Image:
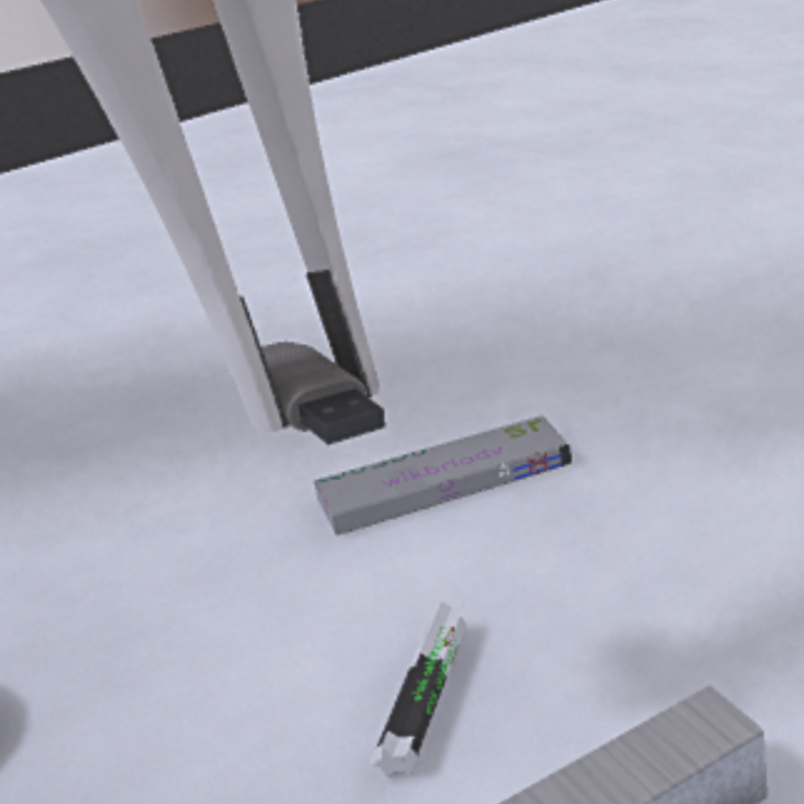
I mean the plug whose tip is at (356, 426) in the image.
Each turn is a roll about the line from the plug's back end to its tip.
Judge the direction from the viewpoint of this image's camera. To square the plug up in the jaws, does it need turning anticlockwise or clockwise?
Anticlockwise
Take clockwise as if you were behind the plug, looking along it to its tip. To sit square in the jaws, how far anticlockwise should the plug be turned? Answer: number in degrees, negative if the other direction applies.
-4
